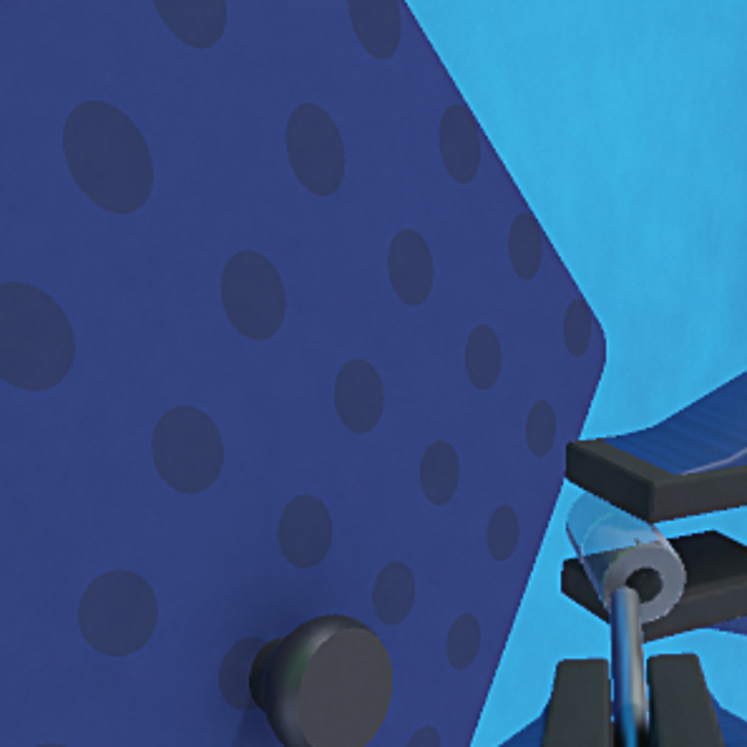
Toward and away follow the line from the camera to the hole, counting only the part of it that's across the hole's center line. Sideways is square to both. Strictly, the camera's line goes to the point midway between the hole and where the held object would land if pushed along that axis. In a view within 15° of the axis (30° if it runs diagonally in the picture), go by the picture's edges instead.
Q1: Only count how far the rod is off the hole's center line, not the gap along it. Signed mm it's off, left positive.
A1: 3.7 mm
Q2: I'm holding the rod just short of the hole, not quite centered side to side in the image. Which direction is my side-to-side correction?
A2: Rightward.
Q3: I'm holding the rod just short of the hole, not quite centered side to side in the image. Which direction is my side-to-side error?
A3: Leftward.
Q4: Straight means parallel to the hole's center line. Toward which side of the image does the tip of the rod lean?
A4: Right
